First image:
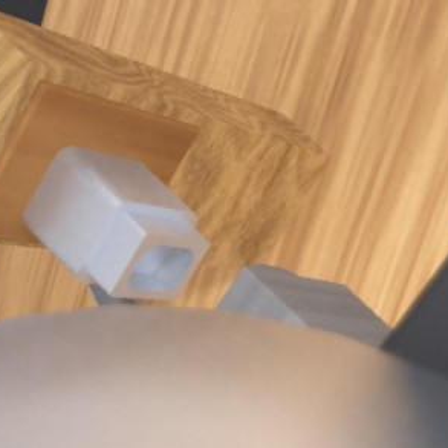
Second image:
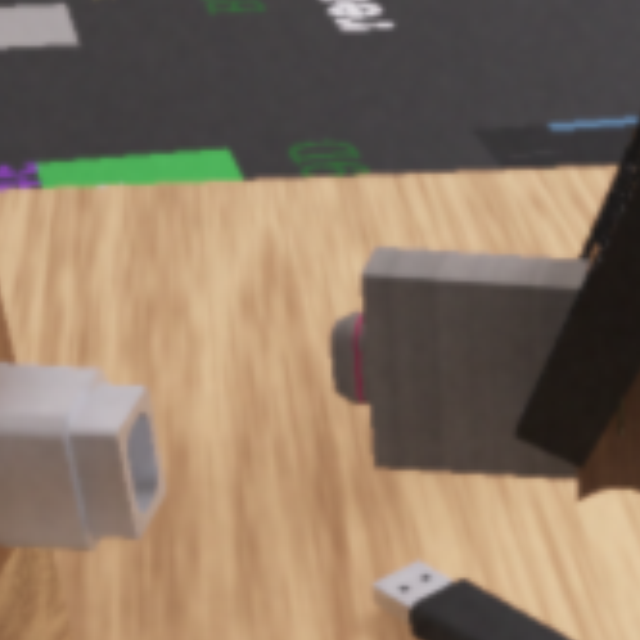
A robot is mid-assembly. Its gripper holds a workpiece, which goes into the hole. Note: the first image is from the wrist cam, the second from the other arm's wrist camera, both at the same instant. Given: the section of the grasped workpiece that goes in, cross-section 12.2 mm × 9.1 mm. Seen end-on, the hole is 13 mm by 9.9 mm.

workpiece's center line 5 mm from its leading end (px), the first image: [277, 302]
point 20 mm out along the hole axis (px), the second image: [288, 472]
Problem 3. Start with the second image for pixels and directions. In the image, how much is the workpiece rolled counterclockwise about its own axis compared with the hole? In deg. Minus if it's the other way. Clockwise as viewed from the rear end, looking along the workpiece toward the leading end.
-3.0
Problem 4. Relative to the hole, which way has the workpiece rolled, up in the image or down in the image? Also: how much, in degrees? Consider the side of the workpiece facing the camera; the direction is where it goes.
3.0° up
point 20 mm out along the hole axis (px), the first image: [233, 339]
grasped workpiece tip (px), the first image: [257, 283]
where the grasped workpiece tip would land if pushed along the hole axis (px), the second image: [163, 346]
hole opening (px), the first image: [162, 268]
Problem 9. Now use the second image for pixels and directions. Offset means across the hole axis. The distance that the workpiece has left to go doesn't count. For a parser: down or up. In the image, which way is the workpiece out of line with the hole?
up
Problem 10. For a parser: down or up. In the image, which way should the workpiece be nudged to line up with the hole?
down
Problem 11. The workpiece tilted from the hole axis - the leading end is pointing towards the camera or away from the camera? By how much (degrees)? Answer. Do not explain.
0.0°
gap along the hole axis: 24.4 mm
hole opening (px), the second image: [143, 463]
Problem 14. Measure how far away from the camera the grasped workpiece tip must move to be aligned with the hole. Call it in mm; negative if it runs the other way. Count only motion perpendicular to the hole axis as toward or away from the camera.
-8.8
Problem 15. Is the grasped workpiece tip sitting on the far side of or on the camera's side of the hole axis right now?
far side
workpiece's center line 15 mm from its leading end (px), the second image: [442, 363]
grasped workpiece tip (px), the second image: [336, 356]
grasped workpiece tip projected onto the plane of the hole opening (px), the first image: [162, 192]
